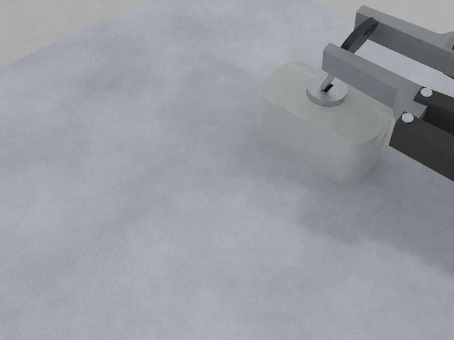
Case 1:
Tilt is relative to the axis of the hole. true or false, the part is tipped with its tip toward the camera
false
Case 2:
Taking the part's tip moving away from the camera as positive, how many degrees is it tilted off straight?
8°
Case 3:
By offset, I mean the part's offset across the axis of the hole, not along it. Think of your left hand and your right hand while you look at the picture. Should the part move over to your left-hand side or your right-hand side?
It should move over to the right-hand side.
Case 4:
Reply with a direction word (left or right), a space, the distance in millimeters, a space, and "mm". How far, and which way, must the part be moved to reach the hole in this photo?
right 2 mm
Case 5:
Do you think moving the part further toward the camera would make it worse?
Yes
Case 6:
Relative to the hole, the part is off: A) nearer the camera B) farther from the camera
A
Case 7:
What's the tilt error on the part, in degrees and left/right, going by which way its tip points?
18° left
